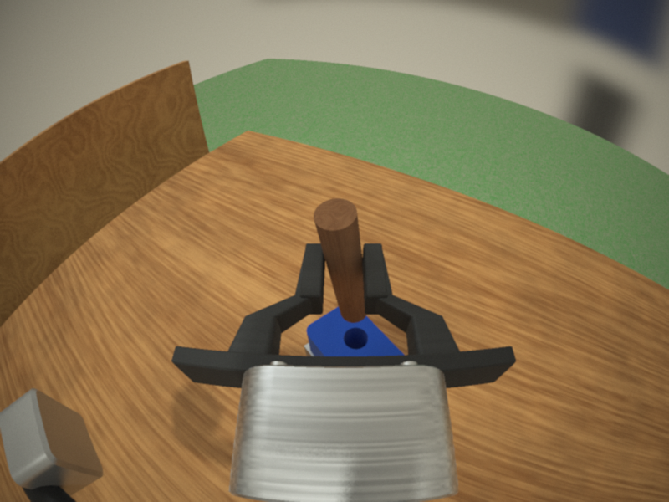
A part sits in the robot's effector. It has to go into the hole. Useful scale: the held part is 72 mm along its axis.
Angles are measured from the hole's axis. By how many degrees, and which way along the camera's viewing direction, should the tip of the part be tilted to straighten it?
8° toward the camera
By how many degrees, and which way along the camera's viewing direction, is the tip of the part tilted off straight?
8° away from the camera
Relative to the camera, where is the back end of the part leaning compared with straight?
Toward the camera
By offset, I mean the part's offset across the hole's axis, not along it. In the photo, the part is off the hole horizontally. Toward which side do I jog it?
The right side
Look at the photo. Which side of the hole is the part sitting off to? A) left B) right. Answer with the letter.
A
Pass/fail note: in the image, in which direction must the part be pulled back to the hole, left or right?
Right
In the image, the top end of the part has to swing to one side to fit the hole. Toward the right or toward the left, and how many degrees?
Toward the right, 6°
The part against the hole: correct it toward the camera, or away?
away
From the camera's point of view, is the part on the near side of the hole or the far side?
The near side.
